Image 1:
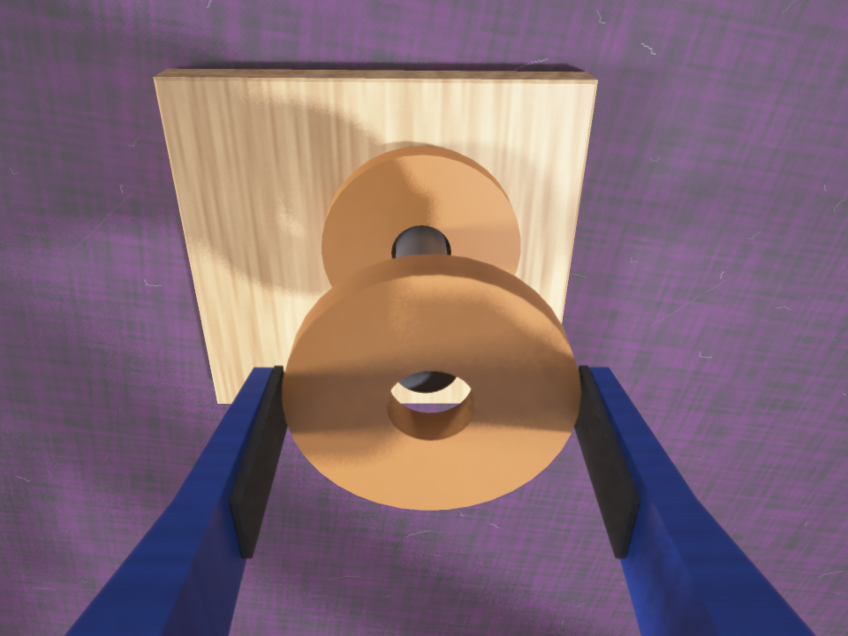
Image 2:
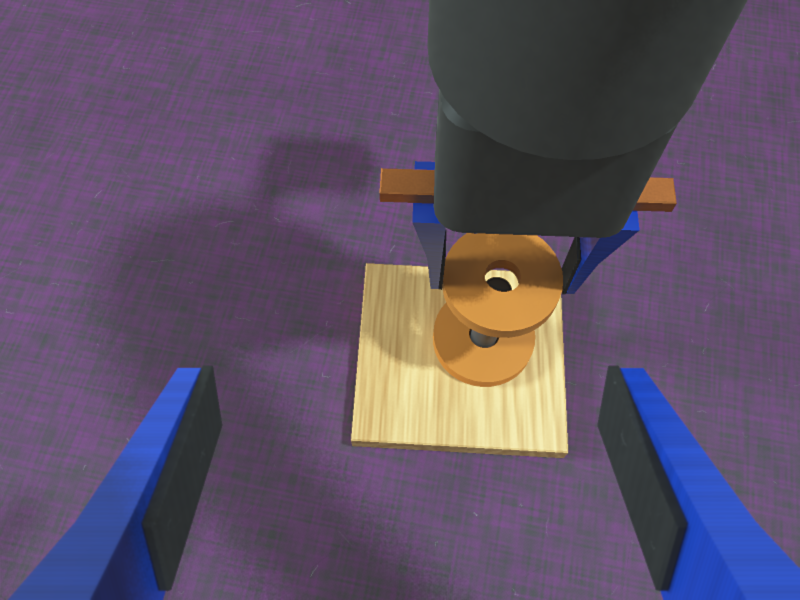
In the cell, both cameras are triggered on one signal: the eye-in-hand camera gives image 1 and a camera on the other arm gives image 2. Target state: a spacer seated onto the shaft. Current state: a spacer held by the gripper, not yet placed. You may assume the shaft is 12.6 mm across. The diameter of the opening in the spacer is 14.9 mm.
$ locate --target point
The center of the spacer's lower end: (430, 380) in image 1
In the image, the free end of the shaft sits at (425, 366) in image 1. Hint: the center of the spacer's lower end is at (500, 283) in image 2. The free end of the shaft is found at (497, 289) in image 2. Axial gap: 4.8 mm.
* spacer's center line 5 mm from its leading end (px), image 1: (431, 397)
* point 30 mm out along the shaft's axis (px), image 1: (430, 489)
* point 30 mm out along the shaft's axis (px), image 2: (507, 255)
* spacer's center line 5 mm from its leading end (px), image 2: (502, 278)
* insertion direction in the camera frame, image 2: [-0.01, 0.43, 0.90]
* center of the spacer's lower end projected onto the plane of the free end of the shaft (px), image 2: (499, 289)
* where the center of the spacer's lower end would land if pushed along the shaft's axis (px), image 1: (429, 364)
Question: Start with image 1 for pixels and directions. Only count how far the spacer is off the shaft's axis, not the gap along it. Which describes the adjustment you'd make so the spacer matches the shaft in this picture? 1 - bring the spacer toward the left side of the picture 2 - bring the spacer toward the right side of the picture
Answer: 1
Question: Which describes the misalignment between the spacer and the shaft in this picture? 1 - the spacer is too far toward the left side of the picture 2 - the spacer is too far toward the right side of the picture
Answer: 2
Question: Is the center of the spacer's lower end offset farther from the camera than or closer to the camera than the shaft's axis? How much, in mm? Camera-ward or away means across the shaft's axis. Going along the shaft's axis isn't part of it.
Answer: 0.4 mm closer
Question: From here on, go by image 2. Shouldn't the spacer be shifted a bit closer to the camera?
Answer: Yes
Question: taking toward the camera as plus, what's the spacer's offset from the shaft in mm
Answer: -0.6 mm
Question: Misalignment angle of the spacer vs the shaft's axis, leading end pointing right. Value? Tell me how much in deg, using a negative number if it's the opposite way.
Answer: 1
